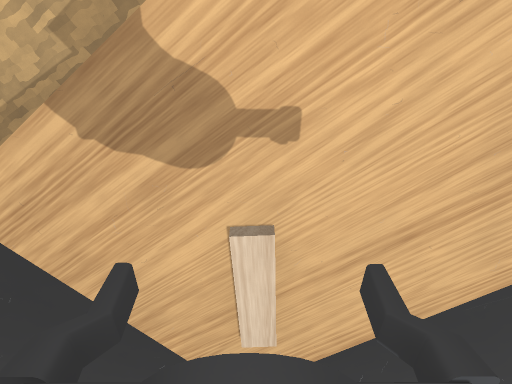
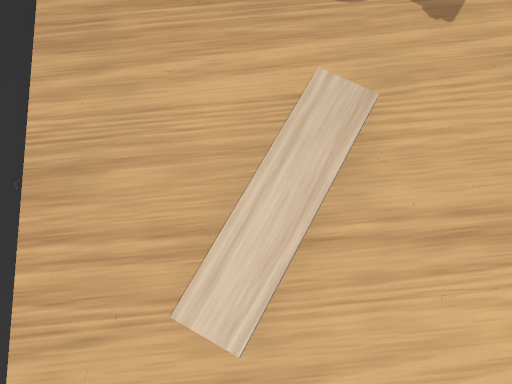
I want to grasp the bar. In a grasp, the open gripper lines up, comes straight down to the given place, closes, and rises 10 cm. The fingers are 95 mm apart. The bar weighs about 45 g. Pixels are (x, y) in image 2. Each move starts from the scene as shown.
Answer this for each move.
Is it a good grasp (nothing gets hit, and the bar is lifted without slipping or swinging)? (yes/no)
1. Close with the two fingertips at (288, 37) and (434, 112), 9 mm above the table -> no
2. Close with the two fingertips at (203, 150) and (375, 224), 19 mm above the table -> no
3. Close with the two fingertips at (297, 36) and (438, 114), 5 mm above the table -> no
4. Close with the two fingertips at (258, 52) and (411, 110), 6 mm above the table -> yes
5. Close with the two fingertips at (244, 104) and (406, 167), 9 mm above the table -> yes
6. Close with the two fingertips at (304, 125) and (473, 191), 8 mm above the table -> no
